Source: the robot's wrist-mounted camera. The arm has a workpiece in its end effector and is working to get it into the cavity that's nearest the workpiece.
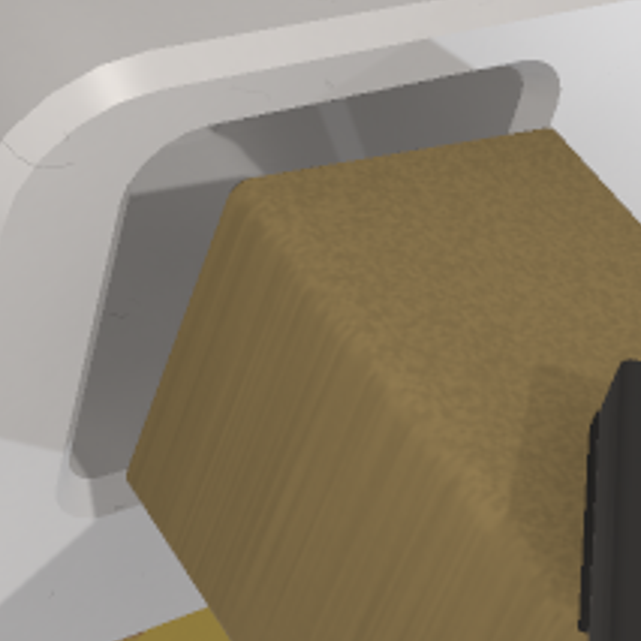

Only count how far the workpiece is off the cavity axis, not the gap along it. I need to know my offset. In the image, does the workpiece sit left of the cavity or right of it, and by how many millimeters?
Right of it, 1.1 mm
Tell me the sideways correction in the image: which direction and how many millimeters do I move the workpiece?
Left, 1.1 mm
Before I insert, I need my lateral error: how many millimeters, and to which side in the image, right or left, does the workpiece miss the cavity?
1.1 mm, right
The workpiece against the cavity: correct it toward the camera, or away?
toward the camera
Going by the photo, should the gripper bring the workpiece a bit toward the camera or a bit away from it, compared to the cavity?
A bit toward the camera, 0.8 mm.
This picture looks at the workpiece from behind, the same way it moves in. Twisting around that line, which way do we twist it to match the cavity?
Counterclockwise.
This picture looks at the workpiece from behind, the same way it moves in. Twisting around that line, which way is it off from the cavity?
Clockwise.
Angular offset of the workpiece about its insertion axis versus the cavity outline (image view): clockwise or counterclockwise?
clockwise
